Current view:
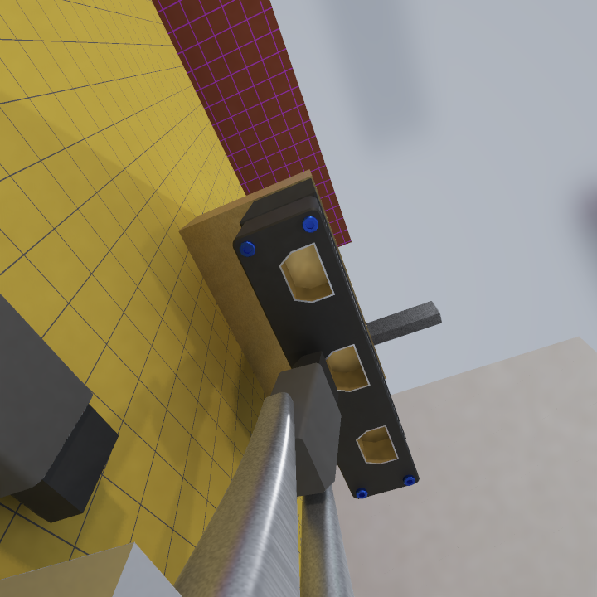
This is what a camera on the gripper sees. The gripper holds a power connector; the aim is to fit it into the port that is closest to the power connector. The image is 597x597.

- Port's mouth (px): [345, 370]
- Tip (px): [314, 376]
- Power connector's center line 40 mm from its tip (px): [300, 437]
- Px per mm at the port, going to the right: 2.2
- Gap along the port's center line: 4.8 mm
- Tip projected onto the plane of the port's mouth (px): [314, 369]

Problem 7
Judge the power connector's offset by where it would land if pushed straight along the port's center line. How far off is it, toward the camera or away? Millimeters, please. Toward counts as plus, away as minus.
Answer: +2.6 mm

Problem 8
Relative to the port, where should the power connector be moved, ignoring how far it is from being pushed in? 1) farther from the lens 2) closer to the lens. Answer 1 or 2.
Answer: 1

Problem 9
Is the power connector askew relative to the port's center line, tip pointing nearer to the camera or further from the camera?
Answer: Further

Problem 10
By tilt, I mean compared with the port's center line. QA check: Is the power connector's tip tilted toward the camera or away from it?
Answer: The tip is tilted 5° away from the camera.

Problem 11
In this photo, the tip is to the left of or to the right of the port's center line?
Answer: Left
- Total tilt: 10 degrees
